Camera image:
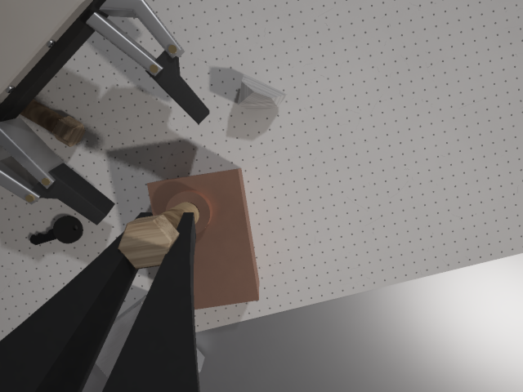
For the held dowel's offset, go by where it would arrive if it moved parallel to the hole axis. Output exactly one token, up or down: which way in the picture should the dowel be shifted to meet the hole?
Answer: down

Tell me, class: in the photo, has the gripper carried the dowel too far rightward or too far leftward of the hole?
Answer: It has carried it too far rightward.

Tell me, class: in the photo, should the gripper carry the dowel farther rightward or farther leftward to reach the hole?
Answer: It should carry it farther leftward.

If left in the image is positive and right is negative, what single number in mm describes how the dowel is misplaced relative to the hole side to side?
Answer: -4.9 mm
